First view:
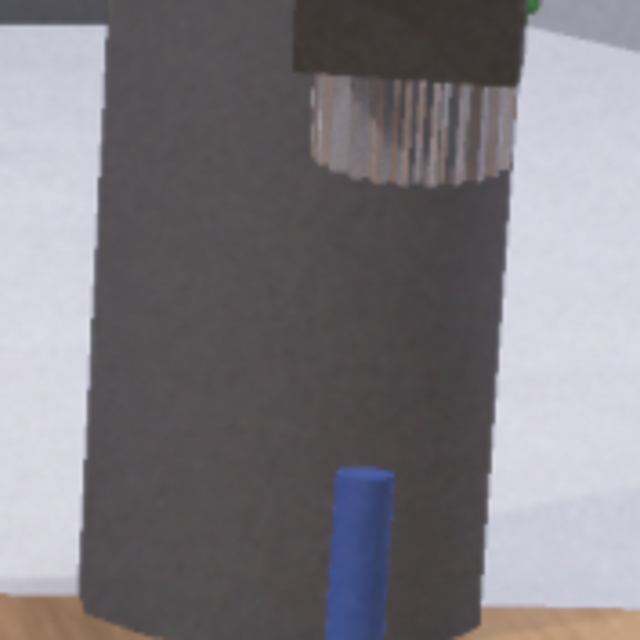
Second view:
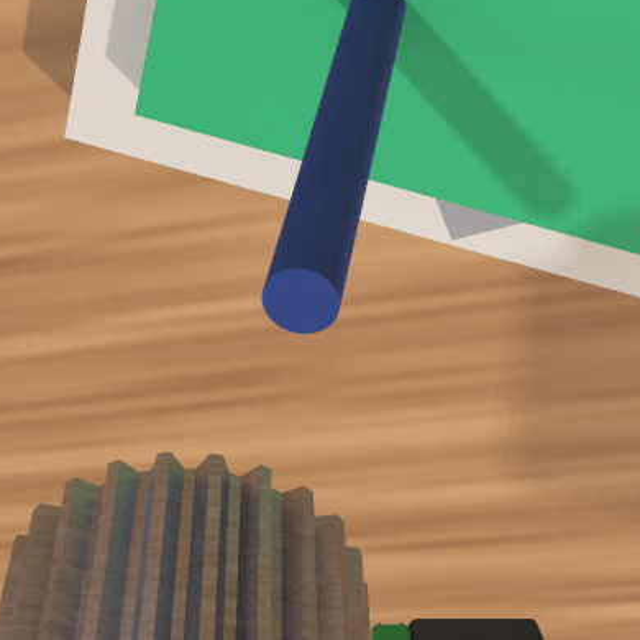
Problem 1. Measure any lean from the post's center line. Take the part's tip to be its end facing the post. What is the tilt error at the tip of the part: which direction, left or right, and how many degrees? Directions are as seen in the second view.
Left, 9.0°

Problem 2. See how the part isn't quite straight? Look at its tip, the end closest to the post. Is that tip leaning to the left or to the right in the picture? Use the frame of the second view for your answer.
Left

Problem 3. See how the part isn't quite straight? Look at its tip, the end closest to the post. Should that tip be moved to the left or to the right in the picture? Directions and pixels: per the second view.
Right

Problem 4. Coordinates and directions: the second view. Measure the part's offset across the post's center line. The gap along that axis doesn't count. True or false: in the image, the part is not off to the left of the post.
False

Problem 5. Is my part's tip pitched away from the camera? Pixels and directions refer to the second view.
Yes.

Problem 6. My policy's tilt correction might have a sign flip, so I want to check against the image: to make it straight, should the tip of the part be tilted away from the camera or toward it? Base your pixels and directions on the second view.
The tip should be tilted toward the camera.

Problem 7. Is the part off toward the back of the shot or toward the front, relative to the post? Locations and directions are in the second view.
Toward the front

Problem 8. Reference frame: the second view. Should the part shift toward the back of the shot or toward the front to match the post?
Toward the back

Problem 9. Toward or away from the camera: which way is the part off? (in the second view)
Toward the camera
